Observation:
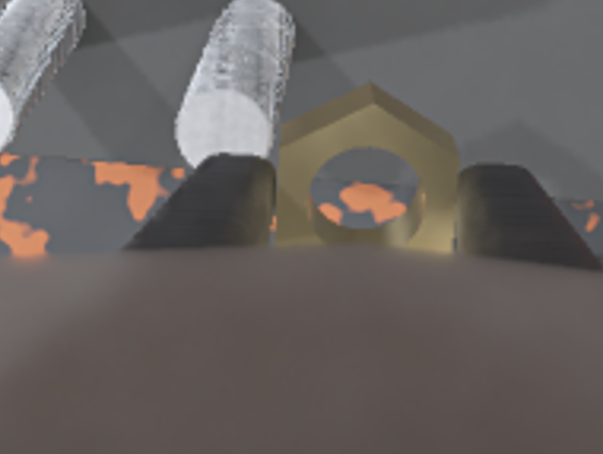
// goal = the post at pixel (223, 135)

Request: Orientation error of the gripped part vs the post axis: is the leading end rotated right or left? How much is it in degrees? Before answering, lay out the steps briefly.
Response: Leading end at [363, 176]
10 mm back along its center line: [366, 208]
If it were straight, that would be at [361, 215]
The difference has a component of 3.9 px right
At about 11.31 px/mm, that's 3.9 / 11.31 = 0.3 mm
Its tail end leans asin(0.3 / 10) = 2° that way, so its leading end points left
Answer: 2° left
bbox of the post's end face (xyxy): [176, 89, 271, 180]
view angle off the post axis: 20°
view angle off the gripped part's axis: 17°
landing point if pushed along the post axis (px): [364, 147]
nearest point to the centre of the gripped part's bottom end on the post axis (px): [215, 163]
